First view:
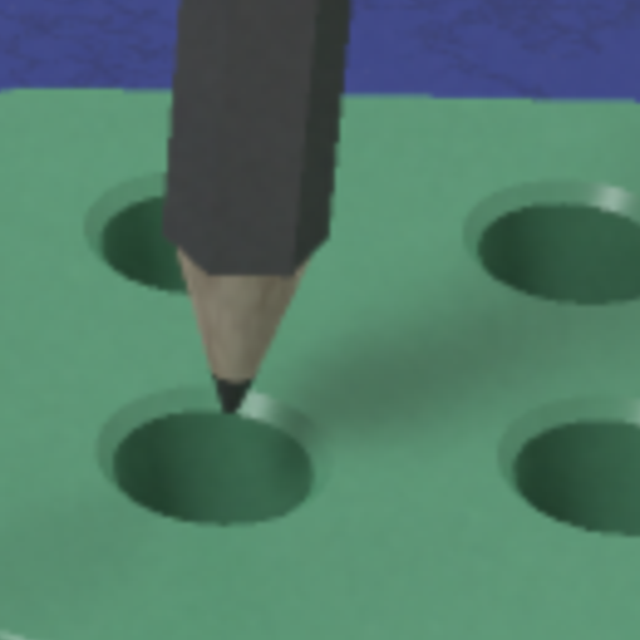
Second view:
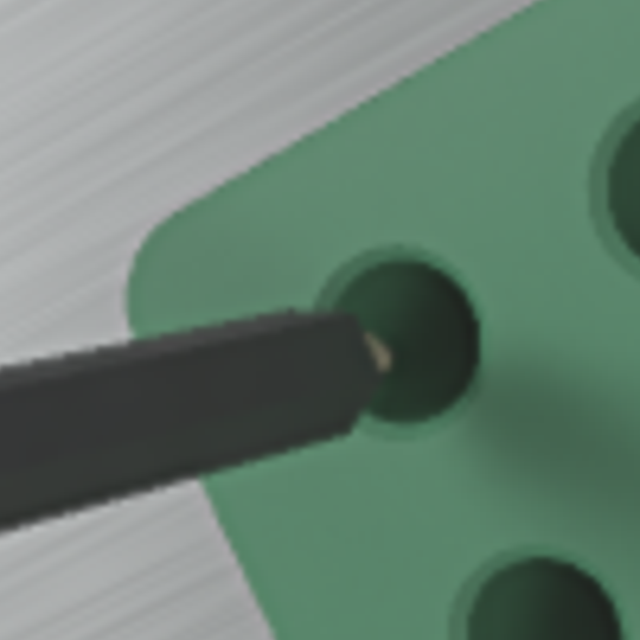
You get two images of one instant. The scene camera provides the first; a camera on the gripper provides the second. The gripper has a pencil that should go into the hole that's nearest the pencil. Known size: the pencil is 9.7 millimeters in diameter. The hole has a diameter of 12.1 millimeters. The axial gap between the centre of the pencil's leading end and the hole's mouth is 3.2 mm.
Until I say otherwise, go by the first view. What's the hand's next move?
It's lined up and straight, so push it straight in.
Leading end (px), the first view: (230,409)
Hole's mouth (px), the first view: (214,454)
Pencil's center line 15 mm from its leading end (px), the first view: (248,197)
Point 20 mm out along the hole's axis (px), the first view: (239,172)
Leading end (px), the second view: (386,355)
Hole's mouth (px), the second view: (397,343)
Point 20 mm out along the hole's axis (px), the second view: (287,370)
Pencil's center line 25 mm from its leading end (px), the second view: (244,390)
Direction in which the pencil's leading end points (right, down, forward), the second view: [0.48, -0.22, 0.85]
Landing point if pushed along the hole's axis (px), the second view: (403,351)
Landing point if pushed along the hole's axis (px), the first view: (226,453)
